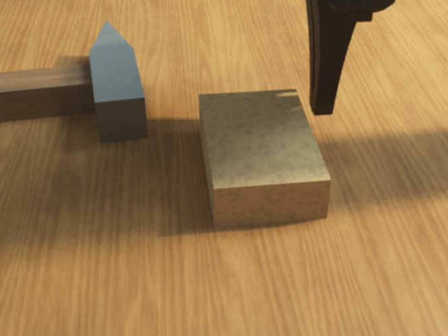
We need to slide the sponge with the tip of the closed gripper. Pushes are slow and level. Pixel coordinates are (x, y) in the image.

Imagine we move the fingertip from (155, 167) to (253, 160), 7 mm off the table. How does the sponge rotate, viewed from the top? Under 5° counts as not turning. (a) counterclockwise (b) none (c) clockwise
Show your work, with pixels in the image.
In the image, it goes mostly right.
The center of mass is at (258, 152). Projected to the push's height, it's at (258, 161).
The push's line passes through the center of mass.
Pushing right, through the center of mass, slides it with almost no turn.
Answer: b
